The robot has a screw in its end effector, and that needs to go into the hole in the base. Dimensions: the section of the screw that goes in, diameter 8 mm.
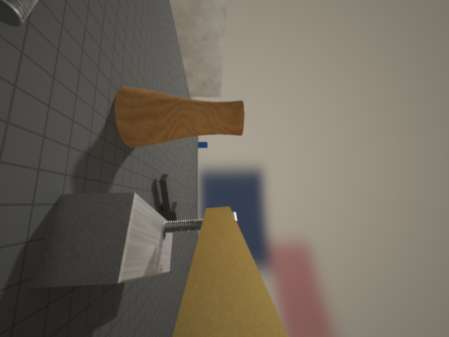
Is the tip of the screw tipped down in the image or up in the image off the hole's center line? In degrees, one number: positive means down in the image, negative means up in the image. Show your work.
Tip at [164, 227]
20 mm back along its center line: [194, 225]
If it were straight, that would be at [194, 226]
The difference has a component of 1.2 px up in the image
At about 1.56 px/mm, that's 1.2 / 1.56 = 0.8 mm
Its tail end leans asin(0.8 / 20) = 2° that way, so its tip points down in the image
So: +2

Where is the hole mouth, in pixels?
[164, 233]

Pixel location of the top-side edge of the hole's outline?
[164, 227]

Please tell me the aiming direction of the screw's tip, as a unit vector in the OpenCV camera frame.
[-1.00, 0.05, -0.07]

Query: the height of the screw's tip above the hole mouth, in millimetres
0.3 mm

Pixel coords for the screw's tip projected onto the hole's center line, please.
[164, 233]

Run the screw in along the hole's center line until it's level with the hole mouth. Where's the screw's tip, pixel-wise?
[163, 227]
